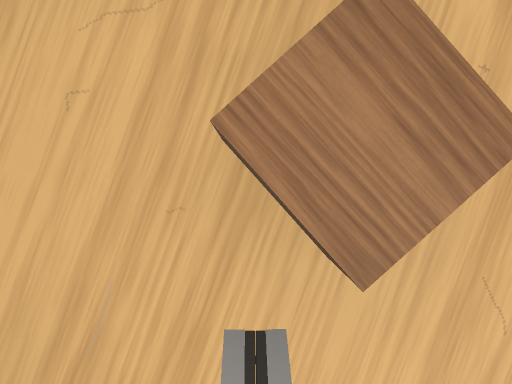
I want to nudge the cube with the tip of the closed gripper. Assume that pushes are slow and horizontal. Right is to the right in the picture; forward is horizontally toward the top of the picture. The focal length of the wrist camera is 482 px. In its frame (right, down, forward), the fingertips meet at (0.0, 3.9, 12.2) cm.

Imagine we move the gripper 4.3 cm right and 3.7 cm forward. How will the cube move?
It slides, and turns counterclockwise by about 45° (seen from above).

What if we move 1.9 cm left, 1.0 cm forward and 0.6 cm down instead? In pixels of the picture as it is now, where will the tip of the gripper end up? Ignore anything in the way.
(183, 300)

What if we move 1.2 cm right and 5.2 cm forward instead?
(301, 138)

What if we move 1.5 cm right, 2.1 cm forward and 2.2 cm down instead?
(306, 249)

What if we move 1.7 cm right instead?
(323, 344)
